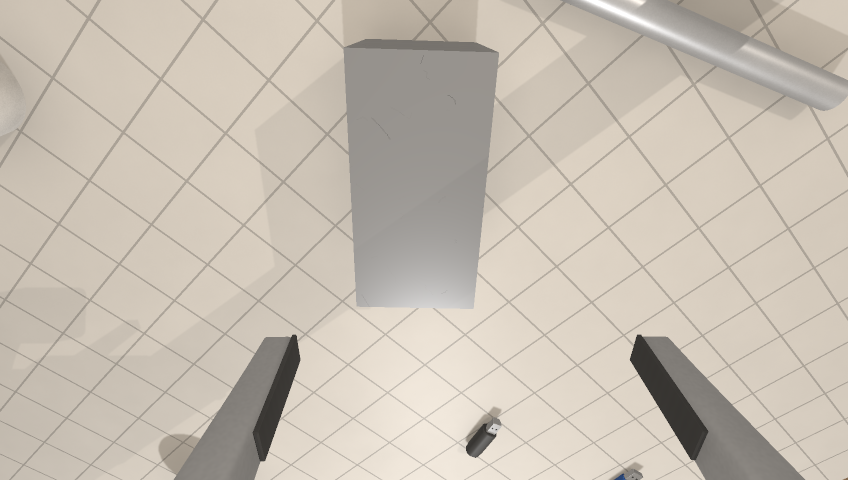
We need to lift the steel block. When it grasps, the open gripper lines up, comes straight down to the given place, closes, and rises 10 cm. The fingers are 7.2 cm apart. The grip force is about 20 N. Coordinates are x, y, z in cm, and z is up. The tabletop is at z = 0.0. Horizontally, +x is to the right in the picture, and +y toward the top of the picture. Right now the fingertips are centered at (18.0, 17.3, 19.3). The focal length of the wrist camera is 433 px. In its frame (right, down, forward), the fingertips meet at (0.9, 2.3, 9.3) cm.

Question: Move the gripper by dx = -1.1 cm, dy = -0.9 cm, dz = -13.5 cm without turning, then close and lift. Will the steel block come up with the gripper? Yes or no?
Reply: No

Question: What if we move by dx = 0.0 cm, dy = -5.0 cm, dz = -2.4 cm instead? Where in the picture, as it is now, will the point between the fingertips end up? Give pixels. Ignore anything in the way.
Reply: (452, 419)

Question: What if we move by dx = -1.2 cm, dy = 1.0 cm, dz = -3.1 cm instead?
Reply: (413, 241)

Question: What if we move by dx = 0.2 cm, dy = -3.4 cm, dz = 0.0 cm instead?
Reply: (467, 451)

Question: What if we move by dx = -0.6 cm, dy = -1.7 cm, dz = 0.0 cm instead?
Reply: (437, 404)

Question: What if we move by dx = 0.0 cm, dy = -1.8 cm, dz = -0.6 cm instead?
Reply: (460, 388)

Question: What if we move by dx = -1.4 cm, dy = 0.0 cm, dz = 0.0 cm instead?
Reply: (399, 347)

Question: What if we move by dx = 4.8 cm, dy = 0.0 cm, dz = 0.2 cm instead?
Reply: (691, 352)
